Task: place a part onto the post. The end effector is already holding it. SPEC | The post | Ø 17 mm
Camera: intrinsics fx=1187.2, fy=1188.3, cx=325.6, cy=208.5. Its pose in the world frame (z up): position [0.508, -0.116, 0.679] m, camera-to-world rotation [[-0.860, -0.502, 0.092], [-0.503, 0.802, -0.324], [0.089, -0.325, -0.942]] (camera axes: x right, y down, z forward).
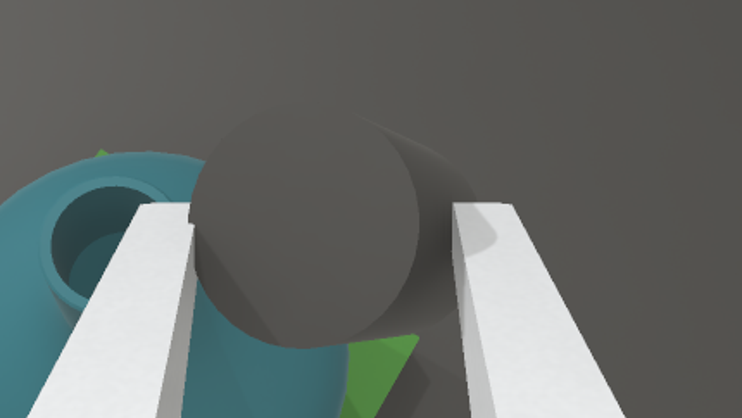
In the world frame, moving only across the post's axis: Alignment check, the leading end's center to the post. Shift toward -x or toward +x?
+x
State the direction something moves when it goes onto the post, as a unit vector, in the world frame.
[0.00, 0.00, -1.00]
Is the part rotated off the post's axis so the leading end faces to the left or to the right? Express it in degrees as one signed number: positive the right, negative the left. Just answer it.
22.9
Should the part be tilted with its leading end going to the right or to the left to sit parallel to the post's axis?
Left
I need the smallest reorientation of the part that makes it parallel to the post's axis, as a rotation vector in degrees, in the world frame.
[25, -14, 0]
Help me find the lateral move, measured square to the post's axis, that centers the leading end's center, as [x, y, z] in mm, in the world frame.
[26.7, 15.0, 0.0]
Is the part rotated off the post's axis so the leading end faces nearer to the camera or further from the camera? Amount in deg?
17.2° further
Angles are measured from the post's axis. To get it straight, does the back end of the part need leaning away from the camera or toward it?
Away from the camera
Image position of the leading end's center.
(387, 237)
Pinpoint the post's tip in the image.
(113, 243)
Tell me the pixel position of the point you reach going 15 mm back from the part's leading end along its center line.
(345, 231)
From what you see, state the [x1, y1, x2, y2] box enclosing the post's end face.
[37, 174, 187, 316]
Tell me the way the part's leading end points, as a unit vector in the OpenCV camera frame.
[0.33, 0.06, 0.94]
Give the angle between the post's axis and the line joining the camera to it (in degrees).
17.9
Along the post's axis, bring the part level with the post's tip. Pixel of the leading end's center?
(379, 255)
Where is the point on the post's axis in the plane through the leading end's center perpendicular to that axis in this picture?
(108, 225)
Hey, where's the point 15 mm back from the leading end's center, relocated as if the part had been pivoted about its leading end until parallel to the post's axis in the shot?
(408, 192)
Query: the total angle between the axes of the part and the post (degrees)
28.4
